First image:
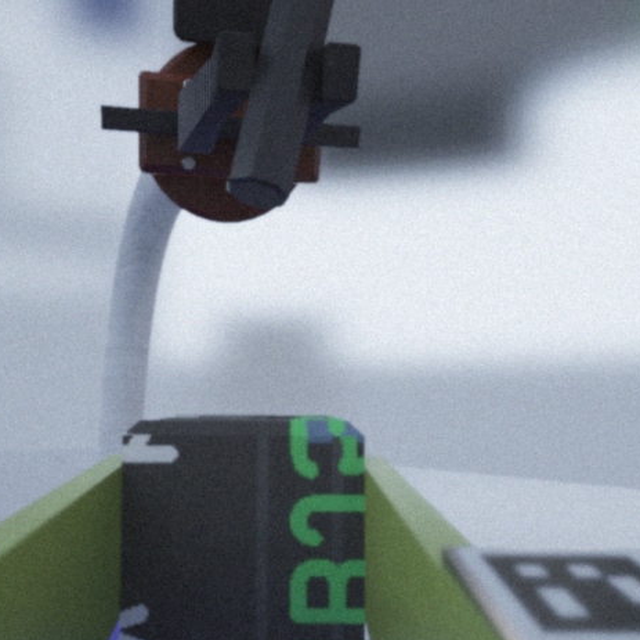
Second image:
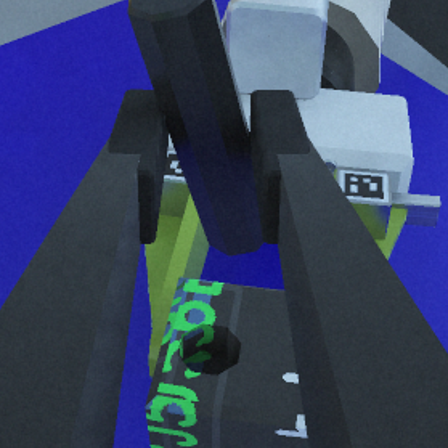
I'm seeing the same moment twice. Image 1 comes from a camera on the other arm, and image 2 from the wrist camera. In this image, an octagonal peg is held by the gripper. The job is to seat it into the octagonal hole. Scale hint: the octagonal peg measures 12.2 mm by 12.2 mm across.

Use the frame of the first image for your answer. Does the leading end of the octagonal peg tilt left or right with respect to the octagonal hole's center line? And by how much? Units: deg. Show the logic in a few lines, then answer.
Leading end at [256, 196]
30 mm back along its center line: [288, 59]
If it were straight, that would be at [257, 47]
The difference has a component of 31.2 px right
At about 4.95 px/mm, that's 31.2 / 4.95 = 6.3 mm
Its tail end leans asin(6.3 / 30) = 12° that way, so its leading end points left
So: 12° left
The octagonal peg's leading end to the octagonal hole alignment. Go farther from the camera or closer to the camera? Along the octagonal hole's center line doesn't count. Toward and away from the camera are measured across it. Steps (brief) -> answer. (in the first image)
The first image: leading end at [256, 196], octagonal hole at [287, 417]
The second image: leading end at [240, 231], octagonal hole at [209, 348]
Let g be the gap along the axis, d the offset away from the first image's camera, and s the offset to the right in the first image
s ≈ -6.3 mm
In the first image it looks 43.5 mm out along the axis: 1.0 g + 0.03 d = 43.5
In the second image it looks 22.4 mm out along the axis: 0.56 g - 0.82 d + 0.13 s = 22.4
Solving: g = 43.5 mm, d = 1.4 mm
So: Closer
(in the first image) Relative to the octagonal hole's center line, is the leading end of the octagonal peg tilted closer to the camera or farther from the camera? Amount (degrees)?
5° closer
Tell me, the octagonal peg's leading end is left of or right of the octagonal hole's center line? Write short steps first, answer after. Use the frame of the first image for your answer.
Leading end at [256, 196], octagonal hole at [287, 417]
Gap along the axis ≈ 43.5 mm
Pushed straight in, it lands at [255, 416]
Its miss has a component of 32.4 px left
Scale that way ≈ 5.17 px/mm
Offset = 32.4 / 5.17 = 6.3 mm
So: Left
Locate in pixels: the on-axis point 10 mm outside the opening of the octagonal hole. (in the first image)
[288, 365]
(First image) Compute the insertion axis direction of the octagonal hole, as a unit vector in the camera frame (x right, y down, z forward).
[-0.01, 1.00, -0.04]
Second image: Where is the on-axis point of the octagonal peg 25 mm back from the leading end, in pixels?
[211, 137]
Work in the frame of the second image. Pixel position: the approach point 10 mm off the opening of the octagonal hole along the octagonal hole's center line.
[209, 324]
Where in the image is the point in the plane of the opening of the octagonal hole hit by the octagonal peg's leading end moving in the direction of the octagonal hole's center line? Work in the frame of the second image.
[235, 357]
